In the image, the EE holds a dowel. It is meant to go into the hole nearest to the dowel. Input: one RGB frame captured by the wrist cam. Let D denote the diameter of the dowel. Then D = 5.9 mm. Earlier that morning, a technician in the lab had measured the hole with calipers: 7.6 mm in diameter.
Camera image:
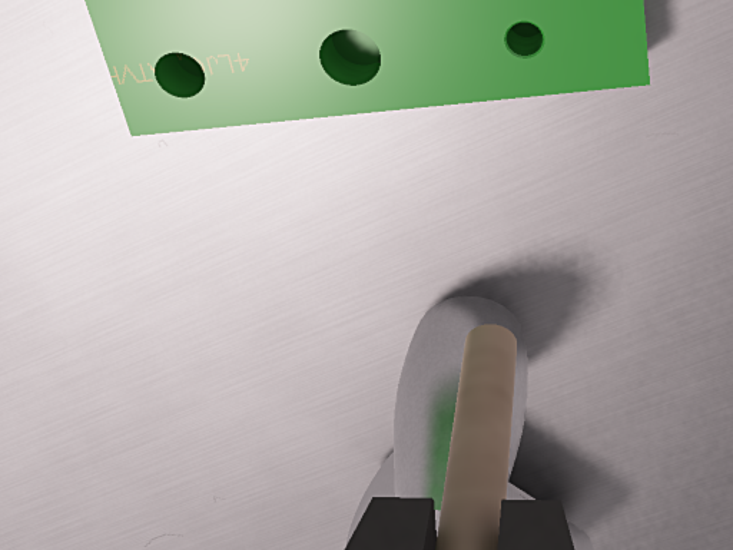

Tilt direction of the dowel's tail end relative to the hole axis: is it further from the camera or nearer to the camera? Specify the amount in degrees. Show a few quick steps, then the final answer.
If it were straight, the dowel would be seen about 42° from end-on
It's seen about 45° from end-on
Its tail end leans 45 - 42 = 3° further from the camera, so its leading end points nearer to the camera
Answer: further, 3°
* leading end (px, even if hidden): [491, 340]
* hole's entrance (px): [524, 39]
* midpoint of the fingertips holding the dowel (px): [470, 539]
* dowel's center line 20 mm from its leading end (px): [474, 502]
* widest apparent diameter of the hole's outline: 37 px
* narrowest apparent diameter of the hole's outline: 34 px
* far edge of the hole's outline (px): [522, 56]
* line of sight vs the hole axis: 23°
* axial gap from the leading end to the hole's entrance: 87.0 mm
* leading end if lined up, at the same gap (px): [491, 340]
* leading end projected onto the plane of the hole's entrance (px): [524, 39]
